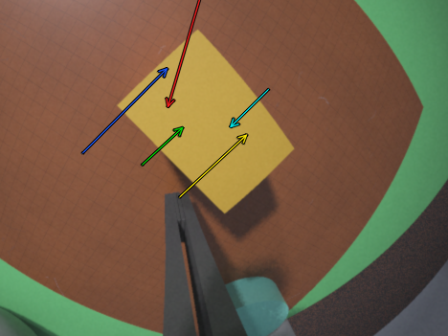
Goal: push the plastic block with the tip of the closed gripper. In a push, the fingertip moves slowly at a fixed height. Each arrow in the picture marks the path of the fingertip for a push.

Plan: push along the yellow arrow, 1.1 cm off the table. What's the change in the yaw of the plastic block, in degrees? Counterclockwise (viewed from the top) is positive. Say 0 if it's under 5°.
48
